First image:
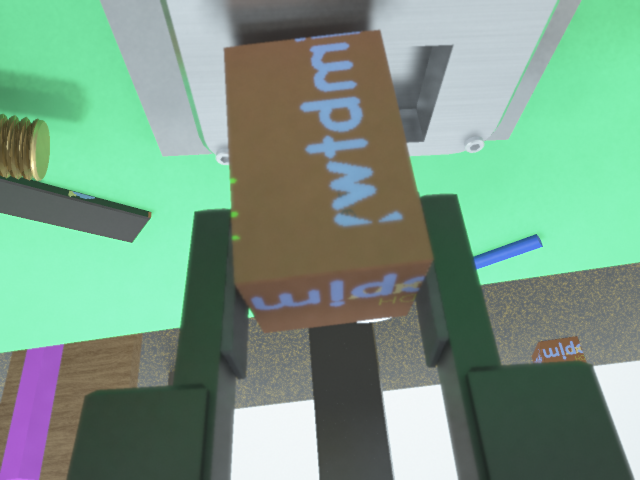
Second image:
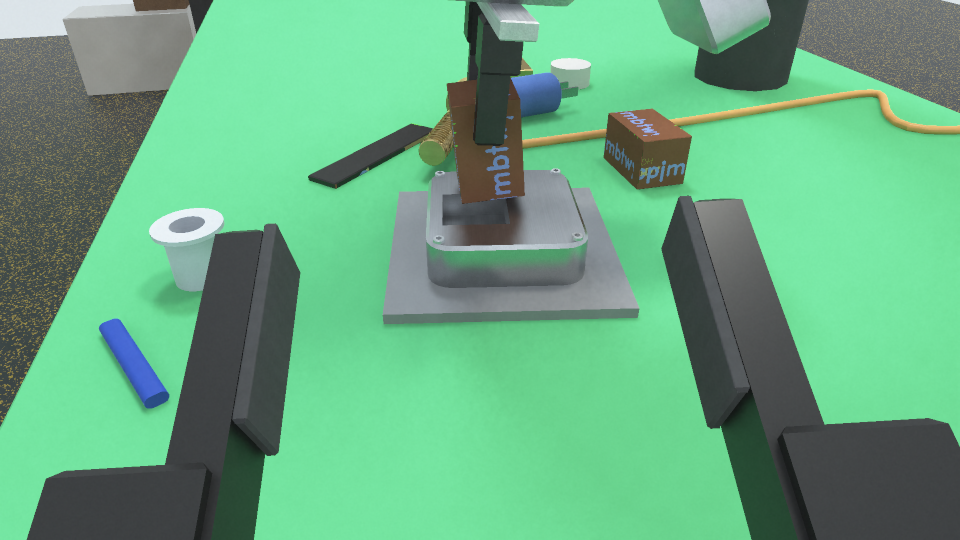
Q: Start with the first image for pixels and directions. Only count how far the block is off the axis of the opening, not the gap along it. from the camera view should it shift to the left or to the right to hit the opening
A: to the right
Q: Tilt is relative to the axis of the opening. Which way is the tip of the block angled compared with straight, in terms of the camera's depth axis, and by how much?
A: Toward the camera, 5.1°
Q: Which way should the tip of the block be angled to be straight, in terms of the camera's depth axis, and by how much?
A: Away from the camera, 5.1°
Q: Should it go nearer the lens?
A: No
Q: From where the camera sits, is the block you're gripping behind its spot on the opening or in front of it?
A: In front
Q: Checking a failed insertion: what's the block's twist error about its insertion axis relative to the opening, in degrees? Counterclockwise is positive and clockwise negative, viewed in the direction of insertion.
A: 3.7°
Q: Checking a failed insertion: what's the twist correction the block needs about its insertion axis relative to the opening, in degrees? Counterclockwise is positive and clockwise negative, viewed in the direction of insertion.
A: -3.7°
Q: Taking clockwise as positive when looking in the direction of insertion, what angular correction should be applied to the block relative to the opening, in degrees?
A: 3.7°
